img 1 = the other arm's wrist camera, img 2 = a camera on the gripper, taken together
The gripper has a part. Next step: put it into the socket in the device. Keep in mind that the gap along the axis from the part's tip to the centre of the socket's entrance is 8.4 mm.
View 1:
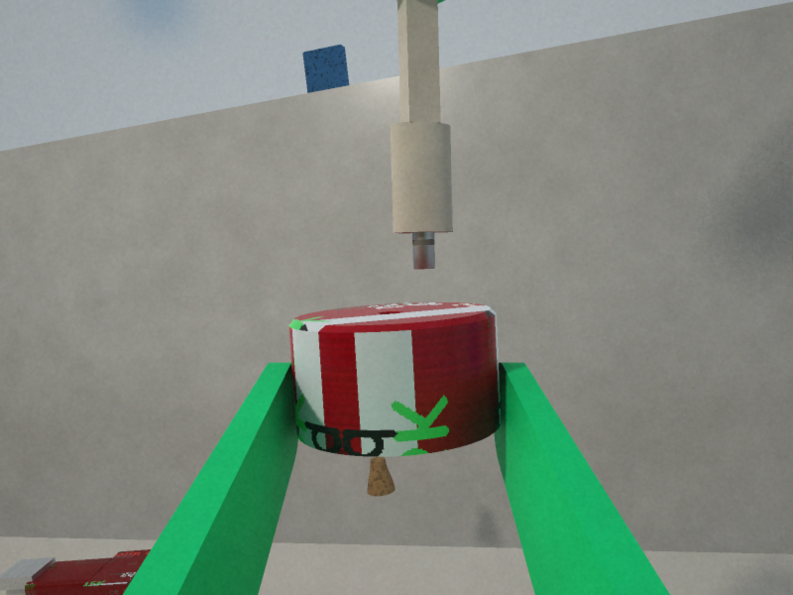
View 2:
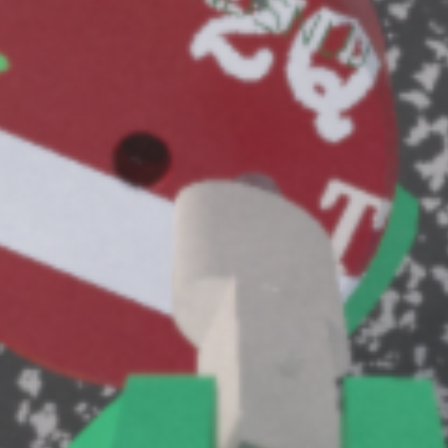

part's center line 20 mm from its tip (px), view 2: (258, 282)
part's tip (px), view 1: (424, 268)
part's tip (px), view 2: (252, 199)
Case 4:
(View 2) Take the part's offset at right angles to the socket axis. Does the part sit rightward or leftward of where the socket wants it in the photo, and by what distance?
Rightward, 9 mm
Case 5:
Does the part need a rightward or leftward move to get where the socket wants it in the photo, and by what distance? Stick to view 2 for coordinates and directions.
Leftward, 9 mm
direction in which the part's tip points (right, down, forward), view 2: [-0.05, -0.27, 0.96]
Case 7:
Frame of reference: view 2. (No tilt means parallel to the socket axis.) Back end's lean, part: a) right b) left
a
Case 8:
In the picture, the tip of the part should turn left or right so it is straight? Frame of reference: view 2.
right
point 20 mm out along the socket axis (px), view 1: (385, 214)
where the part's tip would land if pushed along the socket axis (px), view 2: (254, 169)
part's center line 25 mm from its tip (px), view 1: (421, 150)
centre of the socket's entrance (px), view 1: (390, 312)
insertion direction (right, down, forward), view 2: [-0.02, -0.27, 0.96]
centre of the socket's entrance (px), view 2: (141, 161)
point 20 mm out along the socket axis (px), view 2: (126, 237)
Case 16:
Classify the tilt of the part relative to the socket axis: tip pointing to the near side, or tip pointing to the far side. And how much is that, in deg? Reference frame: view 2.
0 degrees
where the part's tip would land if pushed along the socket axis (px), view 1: (426, 307)
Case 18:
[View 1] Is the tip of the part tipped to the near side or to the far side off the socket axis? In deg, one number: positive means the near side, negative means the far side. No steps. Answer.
1
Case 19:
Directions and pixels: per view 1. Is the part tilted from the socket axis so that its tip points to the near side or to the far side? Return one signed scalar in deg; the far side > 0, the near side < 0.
-1
